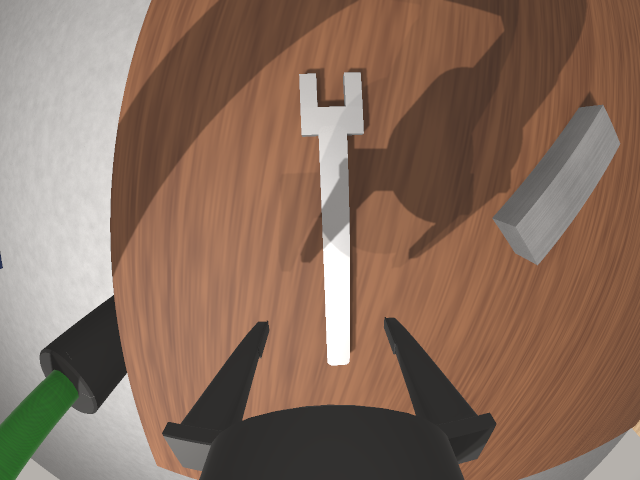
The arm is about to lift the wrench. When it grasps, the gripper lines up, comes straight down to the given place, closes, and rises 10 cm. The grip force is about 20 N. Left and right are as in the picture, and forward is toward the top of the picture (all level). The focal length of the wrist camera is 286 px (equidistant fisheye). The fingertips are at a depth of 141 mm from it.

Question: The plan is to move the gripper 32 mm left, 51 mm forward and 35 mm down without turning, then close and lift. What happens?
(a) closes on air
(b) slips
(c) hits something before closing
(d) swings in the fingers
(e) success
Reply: c

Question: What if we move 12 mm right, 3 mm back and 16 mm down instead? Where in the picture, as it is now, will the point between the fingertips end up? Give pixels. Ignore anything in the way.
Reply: [347, 314]

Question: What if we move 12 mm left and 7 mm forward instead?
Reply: [302, 312]

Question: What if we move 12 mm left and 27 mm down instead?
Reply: [305, 301]

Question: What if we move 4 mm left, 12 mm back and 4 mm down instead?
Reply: [319, 340]
